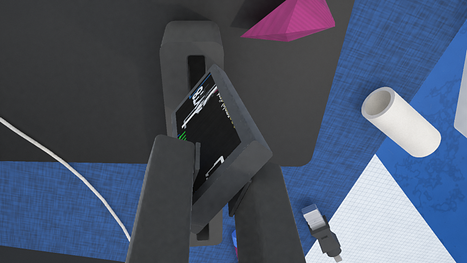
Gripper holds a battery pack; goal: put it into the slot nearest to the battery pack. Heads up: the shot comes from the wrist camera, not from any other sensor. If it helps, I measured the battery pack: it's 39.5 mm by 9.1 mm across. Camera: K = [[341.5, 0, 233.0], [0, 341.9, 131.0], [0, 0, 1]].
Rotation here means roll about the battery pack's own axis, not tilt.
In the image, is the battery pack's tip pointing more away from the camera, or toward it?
away

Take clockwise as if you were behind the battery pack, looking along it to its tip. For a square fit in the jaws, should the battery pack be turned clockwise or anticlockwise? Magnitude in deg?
anticlockwise, 22 degrees
